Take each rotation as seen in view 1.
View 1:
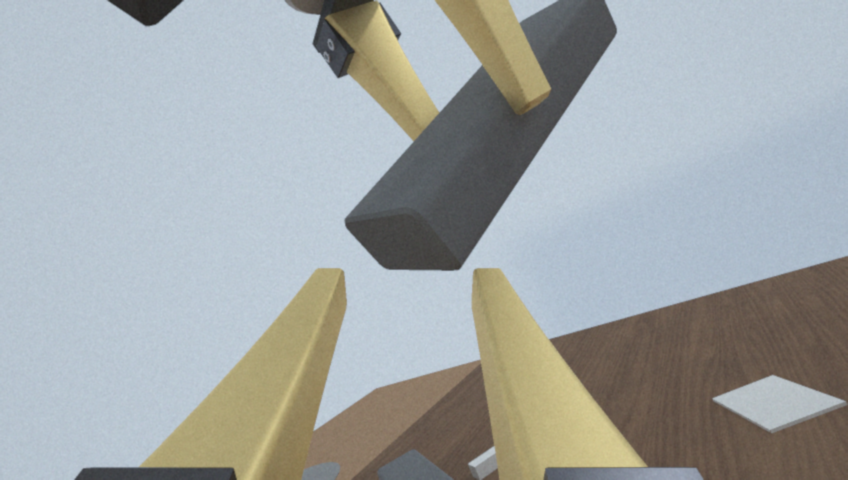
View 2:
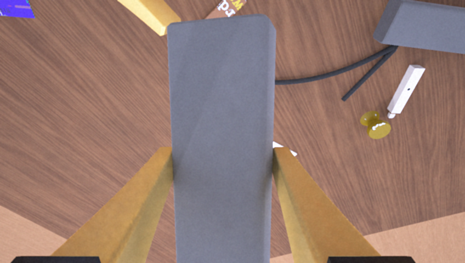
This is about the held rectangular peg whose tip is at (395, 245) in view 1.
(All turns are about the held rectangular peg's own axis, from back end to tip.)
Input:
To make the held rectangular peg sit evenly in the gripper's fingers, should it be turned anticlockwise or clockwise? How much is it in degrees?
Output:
18° anticlockwise
